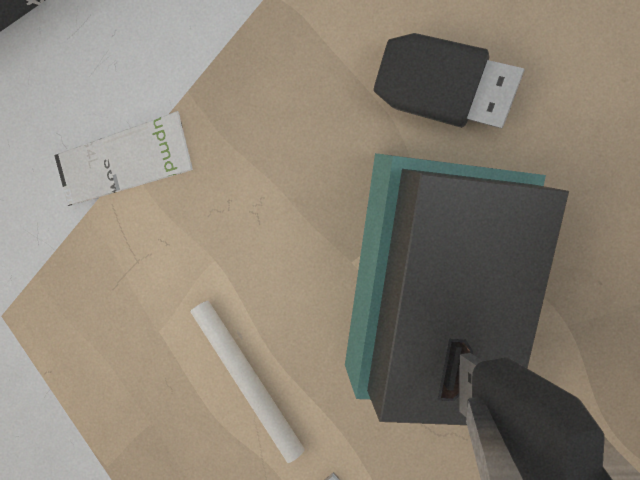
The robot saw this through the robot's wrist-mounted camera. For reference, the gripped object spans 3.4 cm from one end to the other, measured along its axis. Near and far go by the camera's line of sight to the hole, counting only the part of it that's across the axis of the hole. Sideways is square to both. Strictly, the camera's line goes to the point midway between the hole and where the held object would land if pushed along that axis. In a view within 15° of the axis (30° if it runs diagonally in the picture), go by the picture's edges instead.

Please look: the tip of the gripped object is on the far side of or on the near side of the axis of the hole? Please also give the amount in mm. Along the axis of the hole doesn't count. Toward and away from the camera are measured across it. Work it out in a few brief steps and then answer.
Tip at [467, 381], hole at [456, 370]
Gap along the axis ≈ 2.6 mm
Pushed straight in, it lands at [463, 375]
Its miss has a component of 8.2 px to the far side
Scale that way ≈ 3.66 px/mm
Offset = 8.2 / 3.66 = 2.2 mm
Answer: 2.2 mm to the far side

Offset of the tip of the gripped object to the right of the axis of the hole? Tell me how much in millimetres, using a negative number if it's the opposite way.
0.5

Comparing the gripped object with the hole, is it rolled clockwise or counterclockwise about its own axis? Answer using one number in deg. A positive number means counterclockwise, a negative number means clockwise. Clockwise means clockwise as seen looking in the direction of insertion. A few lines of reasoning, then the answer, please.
Across its tip, its midline runs from [467, 409] to [467, 352]
Matched to the hole, that would run from [463, 409] to [471, 352]
So it's rolled about 9° counterclockwise
Answer: 9

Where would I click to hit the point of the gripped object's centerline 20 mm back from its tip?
[527, 425]

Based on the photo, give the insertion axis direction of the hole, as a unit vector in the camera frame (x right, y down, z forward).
[-0.12, -0.22, 0.97]

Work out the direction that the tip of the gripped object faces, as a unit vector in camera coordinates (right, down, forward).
[-0.27, -0.14, 0.95]

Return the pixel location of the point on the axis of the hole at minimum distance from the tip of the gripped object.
[460, 376]

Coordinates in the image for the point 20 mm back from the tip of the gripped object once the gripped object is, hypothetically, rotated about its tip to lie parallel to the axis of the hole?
[511, 435]
